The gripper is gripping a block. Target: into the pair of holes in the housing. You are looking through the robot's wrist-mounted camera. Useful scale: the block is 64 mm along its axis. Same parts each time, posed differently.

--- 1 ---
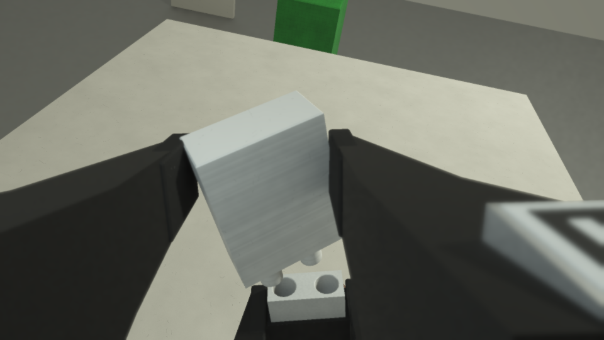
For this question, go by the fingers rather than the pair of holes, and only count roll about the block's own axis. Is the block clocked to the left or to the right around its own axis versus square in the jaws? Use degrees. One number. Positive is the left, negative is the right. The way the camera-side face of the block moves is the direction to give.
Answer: -25.6

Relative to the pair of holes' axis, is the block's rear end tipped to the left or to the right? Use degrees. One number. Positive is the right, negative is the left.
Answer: -5.6

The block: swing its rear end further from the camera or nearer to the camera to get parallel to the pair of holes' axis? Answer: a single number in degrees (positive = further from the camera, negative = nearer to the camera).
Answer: 2.7

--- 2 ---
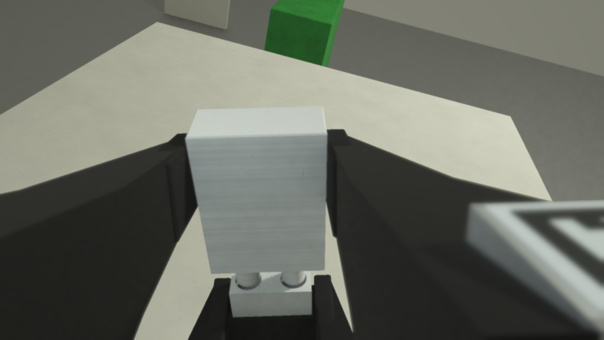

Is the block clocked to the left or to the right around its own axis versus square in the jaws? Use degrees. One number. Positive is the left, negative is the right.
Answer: 0.0

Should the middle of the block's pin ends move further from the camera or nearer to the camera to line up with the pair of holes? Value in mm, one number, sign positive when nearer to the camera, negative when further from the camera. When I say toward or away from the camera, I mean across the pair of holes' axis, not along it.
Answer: 0

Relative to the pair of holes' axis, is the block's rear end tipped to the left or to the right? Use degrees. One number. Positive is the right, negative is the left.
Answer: 0.0

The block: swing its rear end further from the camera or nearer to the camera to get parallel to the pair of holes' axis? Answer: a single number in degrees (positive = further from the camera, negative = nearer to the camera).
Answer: 0.0

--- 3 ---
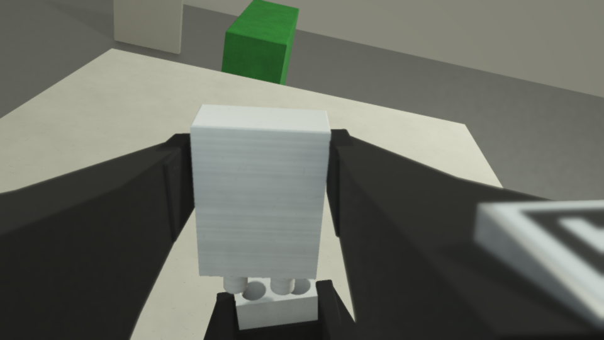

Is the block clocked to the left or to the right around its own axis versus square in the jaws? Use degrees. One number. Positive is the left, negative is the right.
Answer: -0.1

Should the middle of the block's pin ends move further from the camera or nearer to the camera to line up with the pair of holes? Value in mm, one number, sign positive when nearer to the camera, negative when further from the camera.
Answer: -3

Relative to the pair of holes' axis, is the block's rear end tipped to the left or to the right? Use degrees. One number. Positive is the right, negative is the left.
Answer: 5.4

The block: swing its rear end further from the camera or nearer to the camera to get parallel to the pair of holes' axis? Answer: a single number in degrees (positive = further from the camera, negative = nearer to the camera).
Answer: -2.8
